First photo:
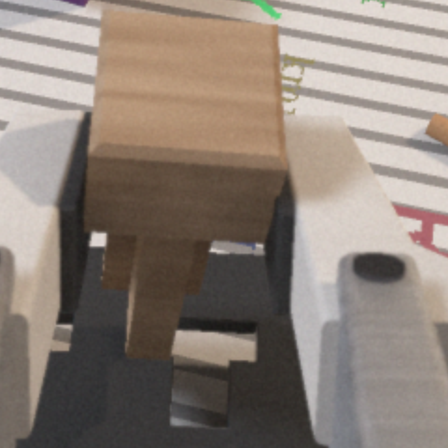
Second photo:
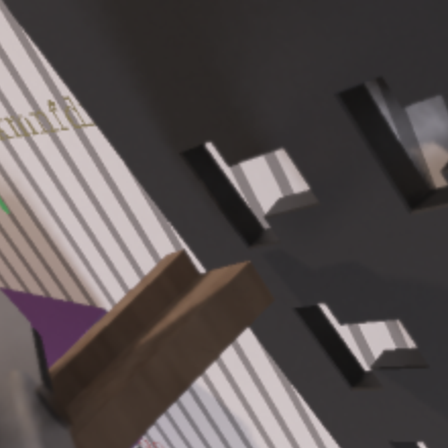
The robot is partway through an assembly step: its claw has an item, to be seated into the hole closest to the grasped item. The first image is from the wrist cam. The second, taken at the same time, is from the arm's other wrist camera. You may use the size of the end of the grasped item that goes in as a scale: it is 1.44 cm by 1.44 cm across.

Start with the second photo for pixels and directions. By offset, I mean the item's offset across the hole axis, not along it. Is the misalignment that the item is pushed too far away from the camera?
Yes
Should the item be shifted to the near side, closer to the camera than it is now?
Yes
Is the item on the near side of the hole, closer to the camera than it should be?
No
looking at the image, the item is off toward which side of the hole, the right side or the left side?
the right side
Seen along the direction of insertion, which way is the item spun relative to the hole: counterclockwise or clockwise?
It's spun counterclockwise.
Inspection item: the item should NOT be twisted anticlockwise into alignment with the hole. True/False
True
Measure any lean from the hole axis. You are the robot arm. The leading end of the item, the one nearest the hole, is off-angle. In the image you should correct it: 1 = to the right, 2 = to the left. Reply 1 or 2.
2
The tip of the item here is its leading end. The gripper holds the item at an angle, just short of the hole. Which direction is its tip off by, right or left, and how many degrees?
Right, 5 degrees
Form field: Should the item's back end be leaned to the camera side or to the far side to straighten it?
The back end should be leaned 3° to the far side.
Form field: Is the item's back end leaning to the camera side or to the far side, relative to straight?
The back end leans 3° to the camera side.
